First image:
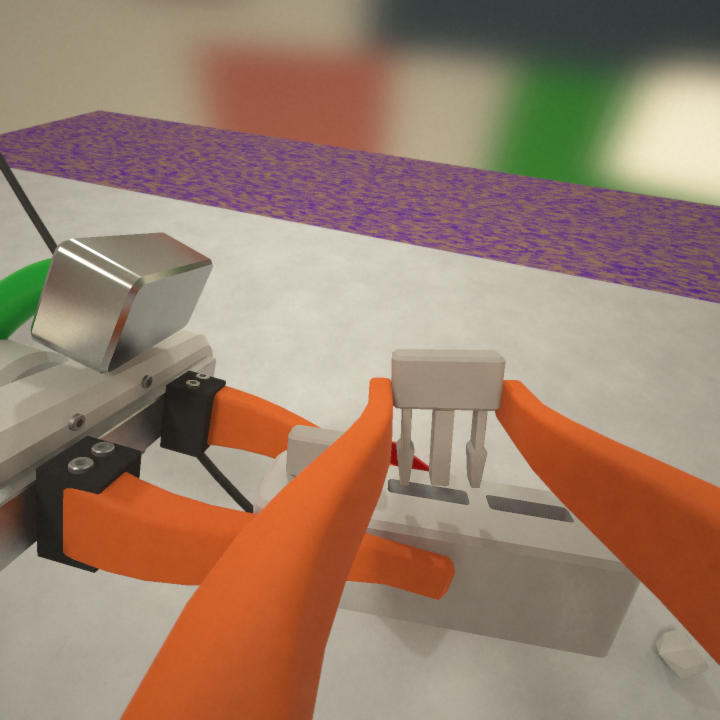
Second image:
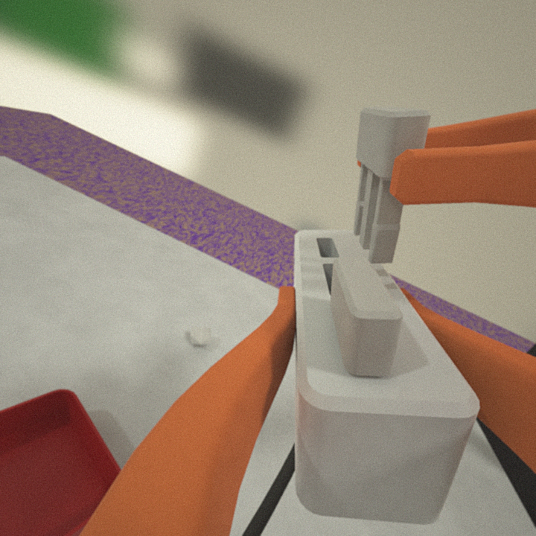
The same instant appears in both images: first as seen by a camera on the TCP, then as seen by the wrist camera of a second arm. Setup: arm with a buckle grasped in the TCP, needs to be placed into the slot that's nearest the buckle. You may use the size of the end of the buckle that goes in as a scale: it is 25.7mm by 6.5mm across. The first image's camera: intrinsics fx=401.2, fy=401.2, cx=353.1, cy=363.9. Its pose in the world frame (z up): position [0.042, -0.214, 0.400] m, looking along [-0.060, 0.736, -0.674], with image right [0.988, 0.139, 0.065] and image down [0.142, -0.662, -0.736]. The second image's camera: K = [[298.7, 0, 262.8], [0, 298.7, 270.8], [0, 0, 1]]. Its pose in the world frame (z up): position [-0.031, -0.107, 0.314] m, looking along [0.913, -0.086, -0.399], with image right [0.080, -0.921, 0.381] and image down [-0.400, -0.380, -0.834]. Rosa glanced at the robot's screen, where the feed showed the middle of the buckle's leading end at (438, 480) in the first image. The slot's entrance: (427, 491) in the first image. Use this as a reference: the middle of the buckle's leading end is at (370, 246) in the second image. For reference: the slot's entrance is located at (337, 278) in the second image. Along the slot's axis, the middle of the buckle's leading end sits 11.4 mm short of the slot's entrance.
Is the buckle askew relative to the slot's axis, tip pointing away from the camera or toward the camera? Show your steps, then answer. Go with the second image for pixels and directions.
If it were straight, the buckle would be seen about 72° from end-on
It's seen about 65° from end-on
Its tail end leans 72 - 65 = 7° toward the camera, so its tip points away from the camera
Final answer: Away
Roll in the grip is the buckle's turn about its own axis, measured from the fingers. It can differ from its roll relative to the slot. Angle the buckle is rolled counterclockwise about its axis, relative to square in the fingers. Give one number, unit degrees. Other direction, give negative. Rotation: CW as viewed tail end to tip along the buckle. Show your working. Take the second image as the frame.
Across its tip, its midline runs from (360, 246) to (381, 246)
Square in the fingers, that would run from (360, 246) to (381, 246)
So it's rolled about 0°
Final answer: 0
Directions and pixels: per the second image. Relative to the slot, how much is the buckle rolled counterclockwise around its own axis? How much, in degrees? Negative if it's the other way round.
2
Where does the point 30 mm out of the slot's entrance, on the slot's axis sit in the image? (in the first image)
(444, 410)
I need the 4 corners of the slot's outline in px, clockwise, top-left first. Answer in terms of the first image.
(388, 478), (466, 491), (470, 505), (387, 491)
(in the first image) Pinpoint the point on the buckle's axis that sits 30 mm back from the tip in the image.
(444, 386)
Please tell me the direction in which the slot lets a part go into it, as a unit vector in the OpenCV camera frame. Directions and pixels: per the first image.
[-0.12, 0.94, 0.32]
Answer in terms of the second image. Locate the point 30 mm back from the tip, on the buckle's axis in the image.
(385, 148)
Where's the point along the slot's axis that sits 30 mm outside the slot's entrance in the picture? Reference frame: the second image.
(344, 188)
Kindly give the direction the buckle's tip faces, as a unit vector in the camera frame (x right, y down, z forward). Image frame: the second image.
[0.05, 0.86, 0.51]
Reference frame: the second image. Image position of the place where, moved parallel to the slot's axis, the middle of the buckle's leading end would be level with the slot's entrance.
(366, 277)
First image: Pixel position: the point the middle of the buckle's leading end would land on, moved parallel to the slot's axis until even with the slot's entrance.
(431, 511)
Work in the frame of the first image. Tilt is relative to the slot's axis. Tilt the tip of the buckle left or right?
Left
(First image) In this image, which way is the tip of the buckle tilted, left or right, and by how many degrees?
Right, 7 degrees
